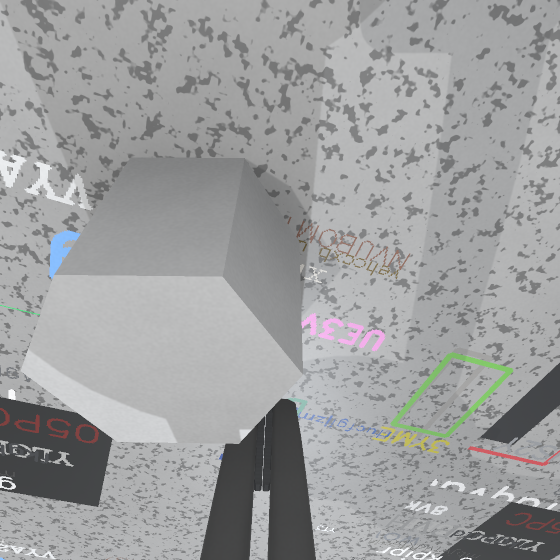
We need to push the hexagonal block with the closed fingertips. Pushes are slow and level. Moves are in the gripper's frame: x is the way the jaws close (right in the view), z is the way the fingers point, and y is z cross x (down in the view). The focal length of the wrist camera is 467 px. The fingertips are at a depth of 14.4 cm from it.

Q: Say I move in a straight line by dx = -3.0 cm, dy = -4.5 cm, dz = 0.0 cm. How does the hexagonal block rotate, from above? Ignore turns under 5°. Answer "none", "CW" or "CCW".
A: CW

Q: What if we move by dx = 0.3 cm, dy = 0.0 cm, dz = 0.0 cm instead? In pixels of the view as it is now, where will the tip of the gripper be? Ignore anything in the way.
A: (277, 402)

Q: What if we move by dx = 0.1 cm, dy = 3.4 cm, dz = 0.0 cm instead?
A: (266, 461)

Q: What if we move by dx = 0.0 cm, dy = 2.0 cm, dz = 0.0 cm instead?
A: (264, 438)

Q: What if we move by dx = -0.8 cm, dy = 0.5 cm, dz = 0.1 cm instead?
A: (240, 407)

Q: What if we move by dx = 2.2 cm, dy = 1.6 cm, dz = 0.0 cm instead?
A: (332, 435)
